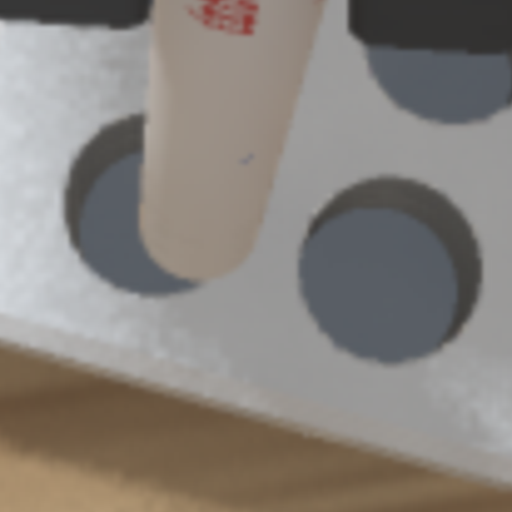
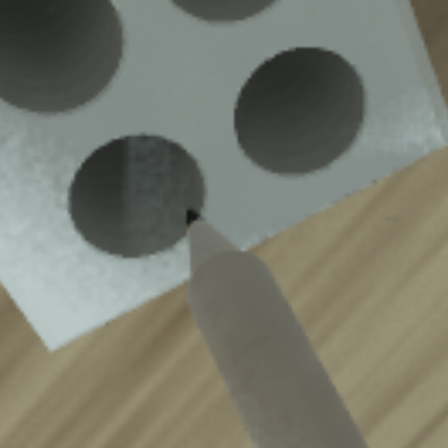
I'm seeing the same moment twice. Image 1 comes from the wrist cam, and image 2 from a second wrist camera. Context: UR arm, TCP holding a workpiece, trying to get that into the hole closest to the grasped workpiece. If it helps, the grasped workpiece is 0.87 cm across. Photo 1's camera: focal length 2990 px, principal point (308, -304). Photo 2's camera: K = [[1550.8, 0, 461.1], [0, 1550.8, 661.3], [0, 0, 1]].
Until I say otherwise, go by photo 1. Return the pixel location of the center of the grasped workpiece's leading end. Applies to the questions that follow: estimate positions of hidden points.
(193, 257)

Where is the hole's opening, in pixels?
(155, 202)

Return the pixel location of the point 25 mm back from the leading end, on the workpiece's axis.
(203, 198)

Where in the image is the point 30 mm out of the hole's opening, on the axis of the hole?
(144, 161)

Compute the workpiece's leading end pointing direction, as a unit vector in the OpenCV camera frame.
[-0.06, 0.34, 0.94]

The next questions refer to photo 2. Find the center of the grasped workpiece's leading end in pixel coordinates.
(190, 212)

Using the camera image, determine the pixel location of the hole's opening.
(138, 199)

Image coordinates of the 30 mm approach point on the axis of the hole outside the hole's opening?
(218, 375)

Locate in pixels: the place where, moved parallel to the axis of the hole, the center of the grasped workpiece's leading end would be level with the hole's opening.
(186, 205)

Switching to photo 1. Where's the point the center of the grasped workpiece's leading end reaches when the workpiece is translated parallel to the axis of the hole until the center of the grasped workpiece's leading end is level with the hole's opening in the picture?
(193, 258)

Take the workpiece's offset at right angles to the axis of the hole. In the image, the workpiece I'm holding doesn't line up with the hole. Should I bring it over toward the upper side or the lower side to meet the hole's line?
upper

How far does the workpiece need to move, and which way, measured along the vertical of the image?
4.3 mm toward the top

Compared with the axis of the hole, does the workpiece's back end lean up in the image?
Yes

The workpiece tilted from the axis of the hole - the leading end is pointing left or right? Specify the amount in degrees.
2 degrees left

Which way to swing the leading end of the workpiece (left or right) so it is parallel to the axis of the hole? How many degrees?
2 degrees right
